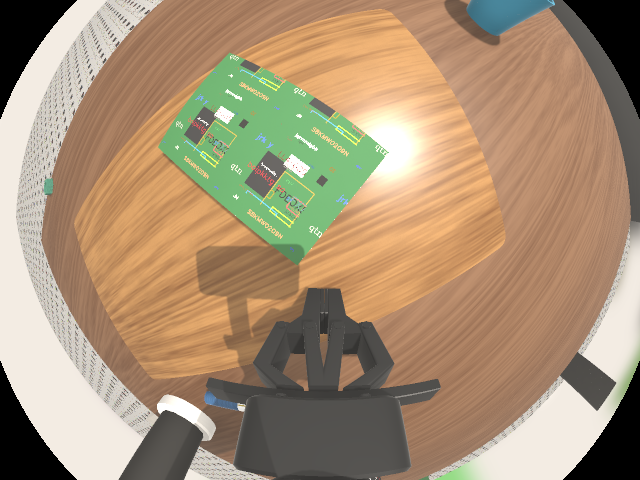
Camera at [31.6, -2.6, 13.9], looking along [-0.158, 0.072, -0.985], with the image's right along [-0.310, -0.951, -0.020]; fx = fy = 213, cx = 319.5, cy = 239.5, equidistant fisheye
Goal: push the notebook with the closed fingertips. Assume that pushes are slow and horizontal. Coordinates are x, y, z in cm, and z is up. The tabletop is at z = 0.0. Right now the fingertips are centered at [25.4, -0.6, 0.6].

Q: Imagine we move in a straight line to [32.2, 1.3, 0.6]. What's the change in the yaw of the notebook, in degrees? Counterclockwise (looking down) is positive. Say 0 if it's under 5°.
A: -10
